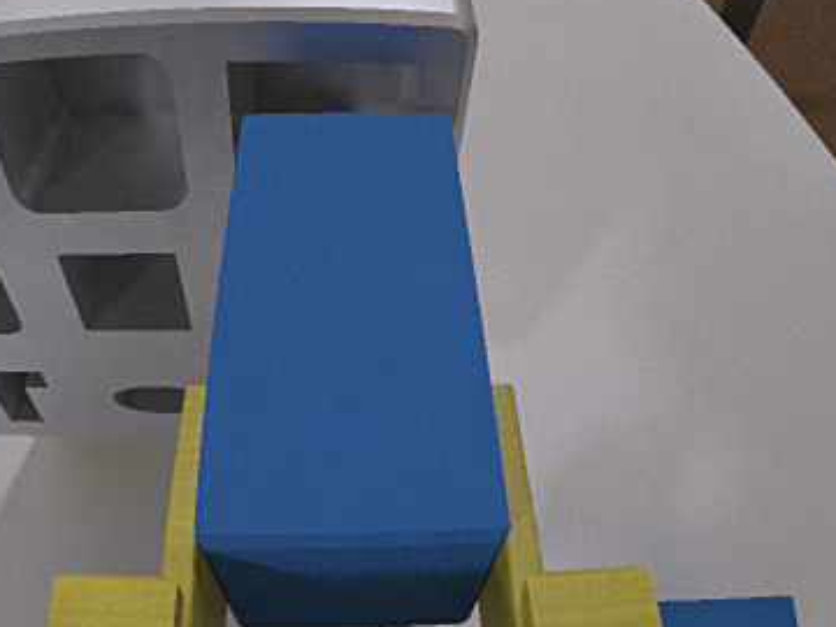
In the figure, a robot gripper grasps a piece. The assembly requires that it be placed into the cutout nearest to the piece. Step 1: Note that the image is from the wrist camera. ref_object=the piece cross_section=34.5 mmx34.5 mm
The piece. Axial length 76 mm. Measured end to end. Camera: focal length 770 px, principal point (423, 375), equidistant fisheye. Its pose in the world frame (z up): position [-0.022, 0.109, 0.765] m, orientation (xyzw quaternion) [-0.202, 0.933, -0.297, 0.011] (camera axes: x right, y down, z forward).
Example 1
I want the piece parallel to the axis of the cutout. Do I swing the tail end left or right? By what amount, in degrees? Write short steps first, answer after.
Leading end at (346, 185)
50 mm back along its center line: (348, 420)
If it were straight, that would be at (344, 422)
The difference has a component of 4.5 px right
At about 7.02 px/mm, that's 4.5 / 7.02 = 0.6 mm
Its tail end leans asin(0.6 / 50) = 1° that way, so its leading end points left
=> 1° left

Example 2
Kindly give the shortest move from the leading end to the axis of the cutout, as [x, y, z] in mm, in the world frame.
[4.5, 2.2, -1.6]

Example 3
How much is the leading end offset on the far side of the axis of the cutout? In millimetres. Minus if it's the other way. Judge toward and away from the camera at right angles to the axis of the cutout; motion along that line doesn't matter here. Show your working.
Leading end at (346, 185), cutout at (321, 137)
Gap along the axis ≈ 16.2 mm
Pushed straight in, it lands at (347, 131)
Its miss has a component of 6.4 px towards the camera
Scale that way ≈ 3.92 px/mm
Offset = 6.4 / 3.92 = 1.6 mm
=> -1.6

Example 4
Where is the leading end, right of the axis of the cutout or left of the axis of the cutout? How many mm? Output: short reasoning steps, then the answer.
Leading end at (346, 185), cutout at (321, 137)
Gap along the axis ≈ 16.2 mm
Pushed straight in, it lands at (347, 131)
Its miss has a component of 25.1 px right
Scale that way ≈ 5.05 px/mm
Offset = 25.1 / 5.05 = 5.0 mm
=> 5.0 mm right

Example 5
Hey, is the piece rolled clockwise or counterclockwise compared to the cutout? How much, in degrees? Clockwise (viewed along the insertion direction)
1° counterclockwise

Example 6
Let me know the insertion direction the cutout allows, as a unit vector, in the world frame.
[0.44, -0.90, 0.00]

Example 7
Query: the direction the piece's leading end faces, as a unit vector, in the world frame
[0.45, -0.89, -0.01]

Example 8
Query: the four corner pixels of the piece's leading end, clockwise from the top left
(251, 116), (441, 115), (426, 245), (265, 247)

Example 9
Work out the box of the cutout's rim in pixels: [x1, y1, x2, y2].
[226, 61, 420, 203]

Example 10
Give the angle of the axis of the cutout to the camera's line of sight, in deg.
38

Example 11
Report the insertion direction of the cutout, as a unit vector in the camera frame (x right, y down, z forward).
[-0.06, -0.83, 0.56]

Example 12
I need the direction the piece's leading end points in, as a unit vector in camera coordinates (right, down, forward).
[-0.07, -0.82, 0.56]

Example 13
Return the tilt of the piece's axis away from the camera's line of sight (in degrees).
41

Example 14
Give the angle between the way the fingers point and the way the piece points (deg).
5
